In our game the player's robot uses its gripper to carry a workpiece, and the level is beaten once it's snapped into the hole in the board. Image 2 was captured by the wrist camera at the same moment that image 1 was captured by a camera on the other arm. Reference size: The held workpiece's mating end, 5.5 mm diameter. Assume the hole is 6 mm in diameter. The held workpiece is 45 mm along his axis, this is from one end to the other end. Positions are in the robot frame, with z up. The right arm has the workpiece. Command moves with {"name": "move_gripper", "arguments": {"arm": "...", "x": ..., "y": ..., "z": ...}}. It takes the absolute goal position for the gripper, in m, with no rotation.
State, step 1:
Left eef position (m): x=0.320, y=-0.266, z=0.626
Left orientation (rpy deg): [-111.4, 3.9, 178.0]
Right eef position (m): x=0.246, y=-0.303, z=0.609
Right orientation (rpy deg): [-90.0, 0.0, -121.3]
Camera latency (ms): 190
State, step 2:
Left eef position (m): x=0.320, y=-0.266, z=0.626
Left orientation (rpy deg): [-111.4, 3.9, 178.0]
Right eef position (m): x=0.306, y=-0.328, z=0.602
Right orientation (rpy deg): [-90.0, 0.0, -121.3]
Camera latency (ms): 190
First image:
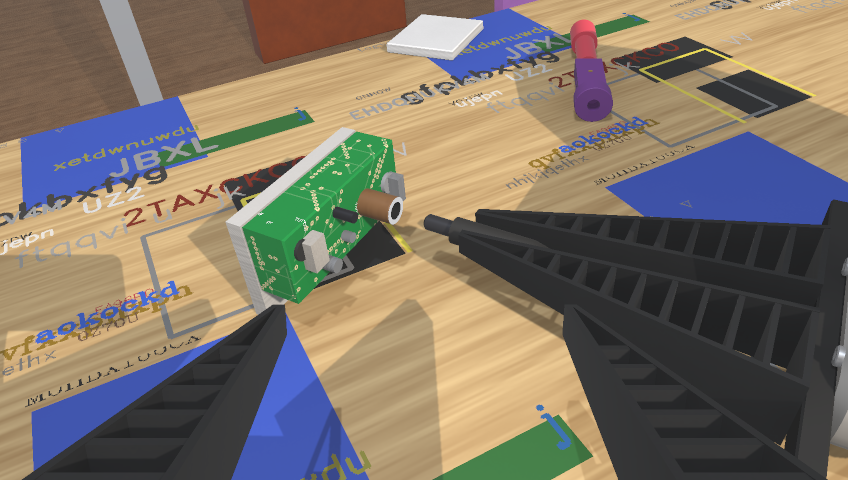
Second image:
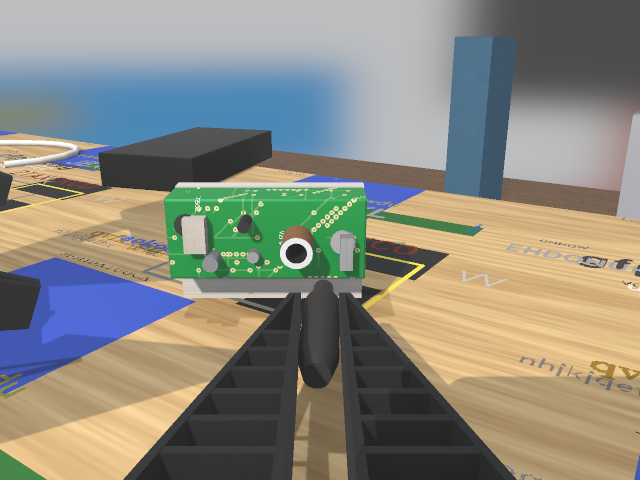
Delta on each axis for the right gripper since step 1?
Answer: x=0.060, y=-0.025, z=-0.007
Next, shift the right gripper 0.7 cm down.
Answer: {"name": "move_gripper", "arguments": {"arm": "right", "x": 0.306, "y": -0.328, "z": 0.595}}
